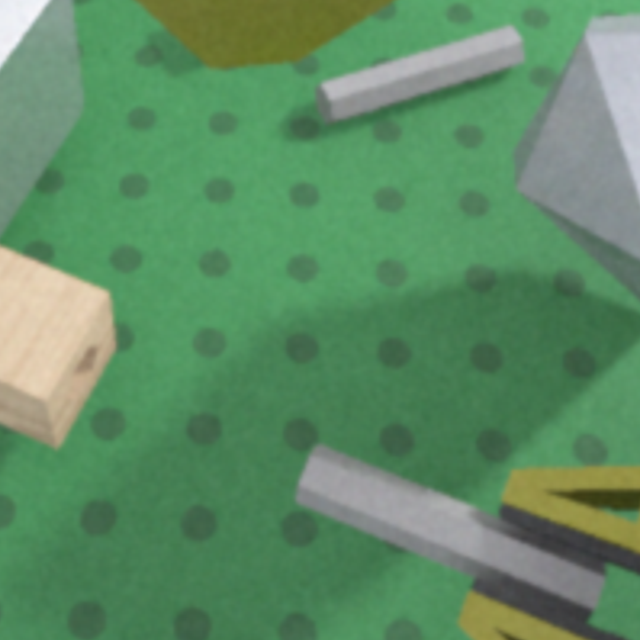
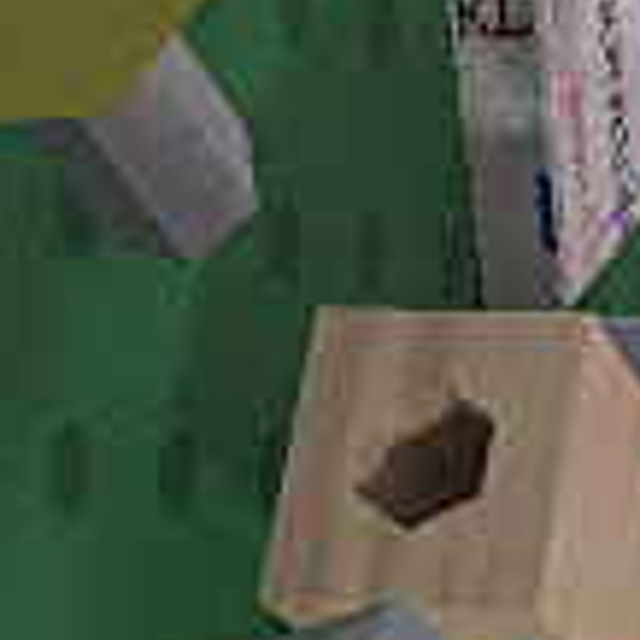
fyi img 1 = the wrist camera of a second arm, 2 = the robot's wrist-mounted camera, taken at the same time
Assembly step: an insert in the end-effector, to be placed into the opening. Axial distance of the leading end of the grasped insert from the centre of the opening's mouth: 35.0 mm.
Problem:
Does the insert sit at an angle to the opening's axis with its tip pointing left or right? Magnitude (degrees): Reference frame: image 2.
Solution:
3.1° left
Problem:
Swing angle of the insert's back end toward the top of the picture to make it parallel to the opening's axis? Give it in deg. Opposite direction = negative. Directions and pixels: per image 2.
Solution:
0.8
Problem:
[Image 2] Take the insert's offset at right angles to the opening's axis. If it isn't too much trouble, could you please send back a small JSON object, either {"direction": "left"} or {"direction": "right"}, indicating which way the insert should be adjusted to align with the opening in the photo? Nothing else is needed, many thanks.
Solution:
{"direction": "right"}
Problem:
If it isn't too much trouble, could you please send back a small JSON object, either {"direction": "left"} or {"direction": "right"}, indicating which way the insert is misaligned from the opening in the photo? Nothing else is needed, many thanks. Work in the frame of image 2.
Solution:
{"direction": "left"}
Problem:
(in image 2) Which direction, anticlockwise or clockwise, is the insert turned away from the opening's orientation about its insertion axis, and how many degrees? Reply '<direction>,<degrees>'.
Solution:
anticlockwise,19.0
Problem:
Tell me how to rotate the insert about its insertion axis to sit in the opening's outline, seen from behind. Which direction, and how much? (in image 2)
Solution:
Clockwise, 19.0 degrees
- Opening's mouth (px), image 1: [83, 372]
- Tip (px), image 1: [306, 472]
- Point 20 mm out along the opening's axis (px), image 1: [208, 427]
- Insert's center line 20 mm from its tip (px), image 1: [445, 530]
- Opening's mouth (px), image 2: [423, 456]
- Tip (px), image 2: [181, 190]
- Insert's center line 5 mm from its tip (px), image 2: [148, 145]
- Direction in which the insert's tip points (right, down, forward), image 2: [0.39, 0.25, 0.88]
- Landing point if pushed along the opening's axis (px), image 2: [409, 456]
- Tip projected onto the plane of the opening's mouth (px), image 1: [83, 374]
